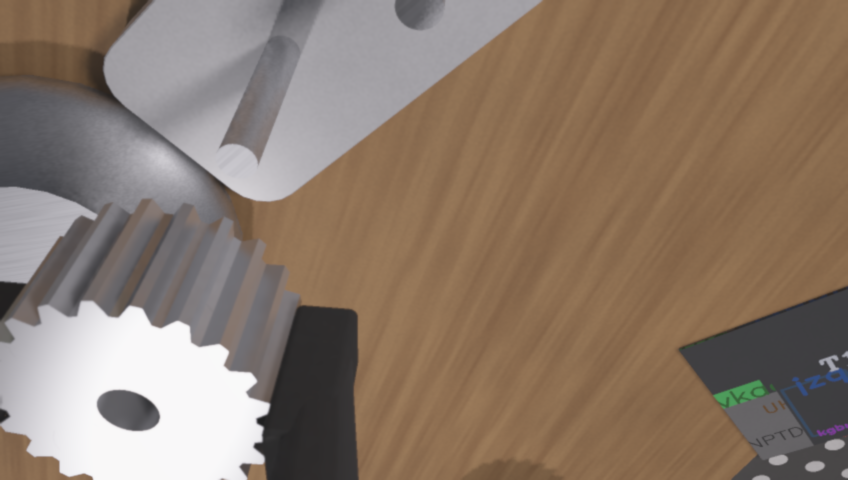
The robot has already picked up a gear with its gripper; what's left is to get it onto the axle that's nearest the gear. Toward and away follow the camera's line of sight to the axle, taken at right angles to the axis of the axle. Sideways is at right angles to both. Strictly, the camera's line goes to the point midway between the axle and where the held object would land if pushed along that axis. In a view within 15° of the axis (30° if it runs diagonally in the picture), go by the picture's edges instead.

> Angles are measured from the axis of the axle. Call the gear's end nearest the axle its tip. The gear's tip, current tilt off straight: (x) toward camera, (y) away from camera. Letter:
y

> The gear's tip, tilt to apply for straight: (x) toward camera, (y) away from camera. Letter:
x
